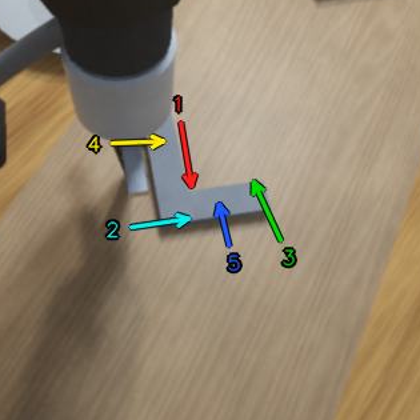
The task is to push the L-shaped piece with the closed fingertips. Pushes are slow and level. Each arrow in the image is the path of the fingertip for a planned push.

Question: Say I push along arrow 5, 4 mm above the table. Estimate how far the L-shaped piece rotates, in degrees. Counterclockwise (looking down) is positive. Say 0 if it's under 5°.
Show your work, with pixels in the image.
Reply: The push goes from (229, 245) to (219, 204).
In the image, it goes mostly up.
The center of mass is at (189, 180).
The push's line passes right of the center of mass.
Pushing up, right of the center of mass, turns it counterclockwise.
Answer: 8
